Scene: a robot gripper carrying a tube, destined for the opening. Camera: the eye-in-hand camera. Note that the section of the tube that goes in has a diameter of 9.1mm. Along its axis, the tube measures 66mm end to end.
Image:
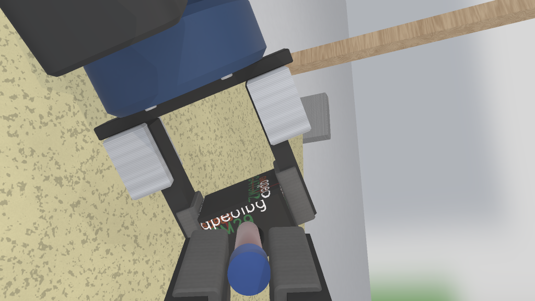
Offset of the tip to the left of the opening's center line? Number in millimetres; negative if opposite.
+1.6
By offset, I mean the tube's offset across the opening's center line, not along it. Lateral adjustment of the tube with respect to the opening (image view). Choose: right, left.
Right
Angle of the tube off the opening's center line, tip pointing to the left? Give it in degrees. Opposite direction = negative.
+0.6
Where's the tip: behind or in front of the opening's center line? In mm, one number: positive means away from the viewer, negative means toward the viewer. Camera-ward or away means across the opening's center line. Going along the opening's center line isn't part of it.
-7.1
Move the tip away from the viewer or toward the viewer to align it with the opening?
away
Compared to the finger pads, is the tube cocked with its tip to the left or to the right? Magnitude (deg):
left, 1.1 degrees
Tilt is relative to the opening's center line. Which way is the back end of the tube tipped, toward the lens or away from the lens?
Toward the lens
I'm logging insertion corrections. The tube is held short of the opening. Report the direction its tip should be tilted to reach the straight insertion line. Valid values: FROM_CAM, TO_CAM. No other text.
TO_CAM
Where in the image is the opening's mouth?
(251, 237)
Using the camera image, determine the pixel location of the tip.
(247, 231)
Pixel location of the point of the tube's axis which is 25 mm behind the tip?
(248, 242)
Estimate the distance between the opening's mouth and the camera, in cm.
17.7 cm
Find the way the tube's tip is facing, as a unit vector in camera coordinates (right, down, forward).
[-0.06, 0.05, 1.00]
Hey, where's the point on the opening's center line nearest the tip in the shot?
(251, 247)
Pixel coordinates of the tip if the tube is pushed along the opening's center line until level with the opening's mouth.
(247, 223)
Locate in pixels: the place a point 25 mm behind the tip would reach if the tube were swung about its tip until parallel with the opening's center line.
(247, 263)
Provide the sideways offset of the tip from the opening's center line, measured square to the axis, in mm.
7.2 mm
